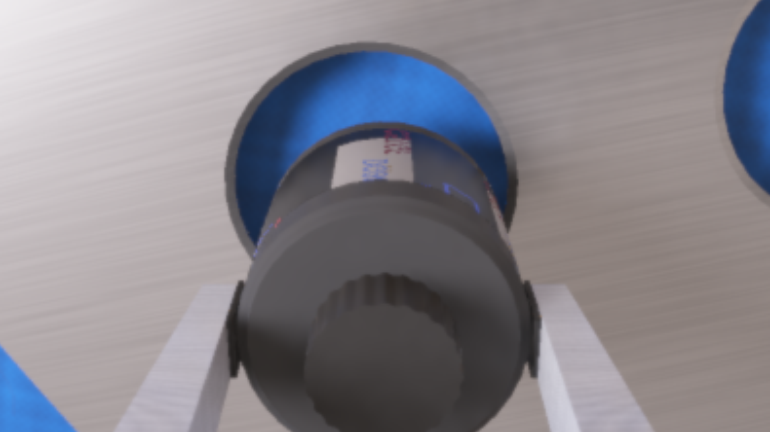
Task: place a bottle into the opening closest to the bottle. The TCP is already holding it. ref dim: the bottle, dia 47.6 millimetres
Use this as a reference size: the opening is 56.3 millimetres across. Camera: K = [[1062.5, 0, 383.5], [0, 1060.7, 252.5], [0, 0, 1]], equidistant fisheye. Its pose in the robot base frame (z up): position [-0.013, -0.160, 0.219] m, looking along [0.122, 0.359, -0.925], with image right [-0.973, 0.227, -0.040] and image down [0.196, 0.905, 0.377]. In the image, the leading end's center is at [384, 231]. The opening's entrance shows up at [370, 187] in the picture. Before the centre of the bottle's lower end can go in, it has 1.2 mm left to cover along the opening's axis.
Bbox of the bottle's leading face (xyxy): [279, 129, 490, 327]
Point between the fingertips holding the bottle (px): [384, 308]
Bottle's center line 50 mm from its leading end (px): [383, 334]
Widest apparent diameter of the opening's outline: 274 px
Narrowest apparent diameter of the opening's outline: 258 px
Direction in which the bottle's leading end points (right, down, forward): [0.00, -0.35, 0.94]
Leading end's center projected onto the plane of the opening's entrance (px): [384, 229]
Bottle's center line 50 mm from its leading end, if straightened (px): [372, 341]
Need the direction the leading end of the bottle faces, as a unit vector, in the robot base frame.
[0.04, 0.02, -1.00]
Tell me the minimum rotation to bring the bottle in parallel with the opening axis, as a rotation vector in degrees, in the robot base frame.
[-1, 2, 0]
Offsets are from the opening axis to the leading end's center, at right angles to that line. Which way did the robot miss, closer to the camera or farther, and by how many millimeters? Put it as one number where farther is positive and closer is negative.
+8.7 mm
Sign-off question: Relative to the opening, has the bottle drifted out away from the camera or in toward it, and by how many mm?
Out away from the camera, 8.7 mm
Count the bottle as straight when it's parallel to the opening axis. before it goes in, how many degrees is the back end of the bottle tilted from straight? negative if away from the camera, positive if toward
+2°
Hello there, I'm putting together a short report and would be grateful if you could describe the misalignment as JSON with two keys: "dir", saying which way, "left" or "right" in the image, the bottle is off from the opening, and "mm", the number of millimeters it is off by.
{"dir": "right", "mm": 4.1}
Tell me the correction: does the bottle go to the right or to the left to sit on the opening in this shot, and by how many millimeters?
To the left, 4.1 millimeters
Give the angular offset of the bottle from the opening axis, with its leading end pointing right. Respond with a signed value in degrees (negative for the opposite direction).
-2
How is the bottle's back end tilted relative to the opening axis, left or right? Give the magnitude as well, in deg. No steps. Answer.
Right, 2°
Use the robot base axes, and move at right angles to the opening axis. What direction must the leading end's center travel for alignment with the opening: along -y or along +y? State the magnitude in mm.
-y, 9.6 mm
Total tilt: 3°
